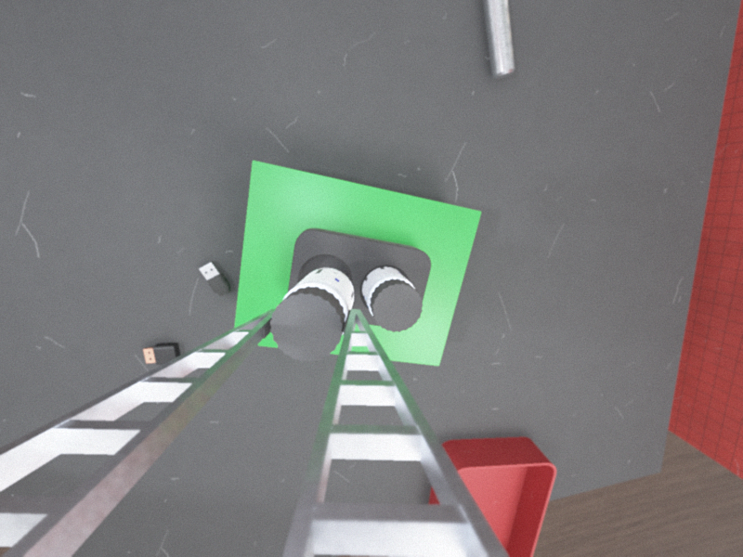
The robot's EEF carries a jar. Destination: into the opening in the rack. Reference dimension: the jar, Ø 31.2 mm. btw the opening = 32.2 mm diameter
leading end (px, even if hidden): (327, 293)
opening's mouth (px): (325, 280)
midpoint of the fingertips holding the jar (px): (316, 313)
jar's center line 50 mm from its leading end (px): (308, 325)
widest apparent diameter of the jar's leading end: 47 px
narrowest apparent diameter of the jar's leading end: 44 px
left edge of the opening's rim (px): (300, 281)
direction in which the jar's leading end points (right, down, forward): [0.02, -0.22, 0.98]

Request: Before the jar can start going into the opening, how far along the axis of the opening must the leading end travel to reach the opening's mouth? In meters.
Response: Hard to tell when looking along the axis: probably 0.0110 to 0.0320 m. A look from the side would help.
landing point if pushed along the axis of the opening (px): (327, 281)

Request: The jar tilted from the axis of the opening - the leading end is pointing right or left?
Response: right

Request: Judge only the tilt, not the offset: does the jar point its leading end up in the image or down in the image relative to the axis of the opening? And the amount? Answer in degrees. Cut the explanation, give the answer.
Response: down, 2°

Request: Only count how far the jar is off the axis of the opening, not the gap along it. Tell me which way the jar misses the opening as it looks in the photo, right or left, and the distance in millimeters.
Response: Right, 1.4 millimeters

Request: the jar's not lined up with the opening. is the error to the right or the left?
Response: to the right
